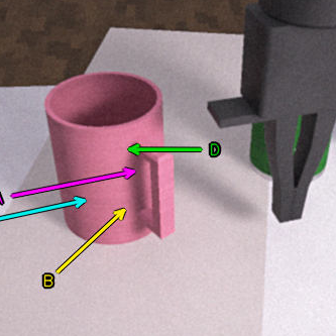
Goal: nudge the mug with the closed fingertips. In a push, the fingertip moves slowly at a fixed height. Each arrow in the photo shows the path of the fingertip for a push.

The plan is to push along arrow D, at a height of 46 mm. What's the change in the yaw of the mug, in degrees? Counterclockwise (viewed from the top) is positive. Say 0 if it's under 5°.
23
